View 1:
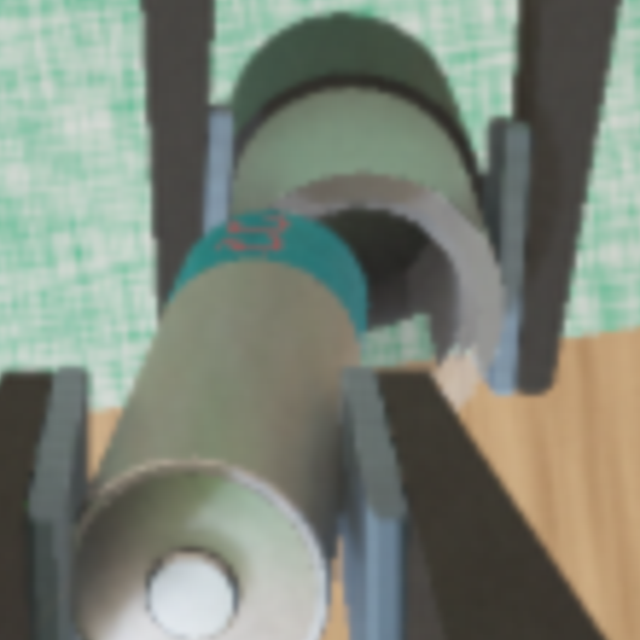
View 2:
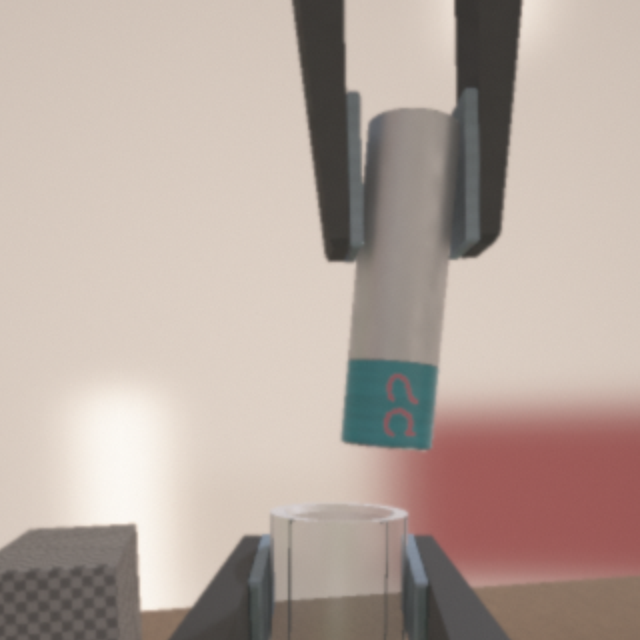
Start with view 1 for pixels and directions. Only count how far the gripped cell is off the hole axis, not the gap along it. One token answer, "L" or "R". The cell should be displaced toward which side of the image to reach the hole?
R
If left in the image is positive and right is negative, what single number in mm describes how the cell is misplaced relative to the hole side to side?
+6.8 mm
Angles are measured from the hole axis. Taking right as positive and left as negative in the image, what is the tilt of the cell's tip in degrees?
4°
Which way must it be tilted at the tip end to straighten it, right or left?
left
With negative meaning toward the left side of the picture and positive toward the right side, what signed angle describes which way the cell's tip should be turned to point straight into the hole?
-4°
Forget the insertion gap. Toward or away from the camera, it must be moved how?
Away from the camera
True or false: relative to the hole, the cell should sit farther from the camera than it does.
True
